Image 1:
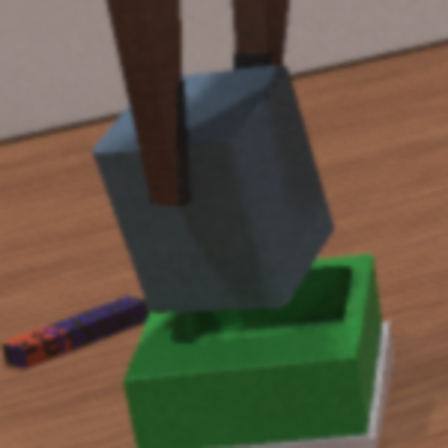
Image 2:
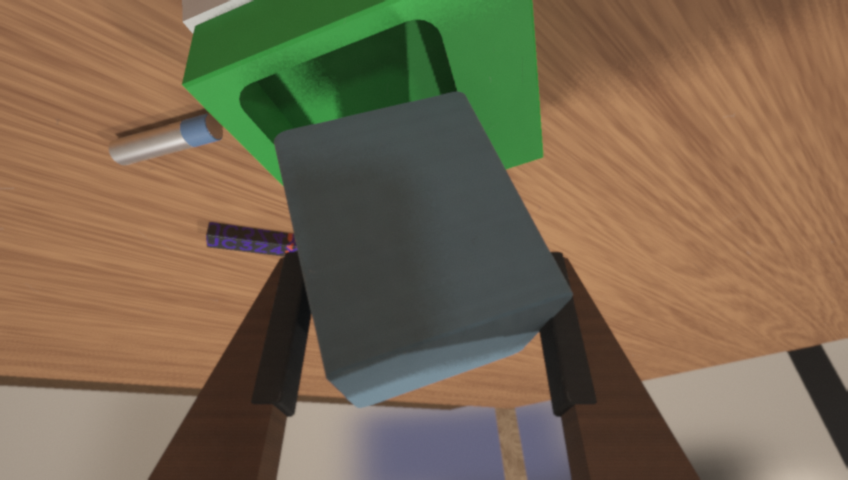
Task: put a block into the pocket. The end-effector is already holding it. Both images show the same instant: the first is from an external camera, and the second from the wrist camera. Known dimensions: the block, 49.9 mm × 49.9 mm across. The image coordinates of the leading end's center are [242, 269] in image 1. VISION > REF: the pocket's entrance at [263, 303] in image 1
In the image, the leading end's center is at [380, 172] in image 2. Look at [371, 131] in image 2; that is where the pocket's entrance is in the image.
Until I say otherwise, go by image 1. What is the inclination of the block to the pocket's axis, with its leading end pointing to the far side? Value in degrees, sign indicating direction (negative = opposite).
7
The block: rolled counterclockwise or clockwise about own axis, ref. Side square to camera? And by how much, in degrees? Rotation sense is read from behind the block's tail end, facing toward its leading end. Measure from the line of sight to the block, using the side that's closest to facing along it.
Clockwise, 30°
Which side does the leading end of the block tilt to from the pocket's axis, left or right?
Right
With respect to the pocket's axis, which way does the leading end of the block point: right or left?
Right
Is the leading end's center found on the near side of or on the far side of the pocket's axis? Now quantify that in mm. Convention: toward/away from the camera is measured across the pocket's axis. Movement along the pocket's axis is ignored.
Far side, 1 mm
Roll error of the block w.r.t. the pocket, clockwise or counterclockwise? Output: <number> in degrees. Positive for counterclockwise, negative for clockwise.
-17
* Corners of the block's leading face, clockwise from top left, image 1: [204, 234], [336, 226], [284, 307], [147, 313]
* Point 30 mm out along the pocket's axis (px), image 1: [249, 215]
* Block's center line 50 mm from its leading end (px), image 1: [197, 130]
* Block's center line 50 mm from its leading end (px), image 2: [437, 330]
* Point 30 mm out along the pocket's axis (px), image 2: [381, 211]
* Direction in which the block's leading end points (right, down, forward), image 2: [-0.32, -0.84, 0.44]
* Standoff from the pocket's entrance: 12 mm
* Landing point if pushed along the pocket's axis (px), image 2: [376, 143]
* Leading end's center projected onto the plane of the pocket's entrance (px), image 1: [248, 304]
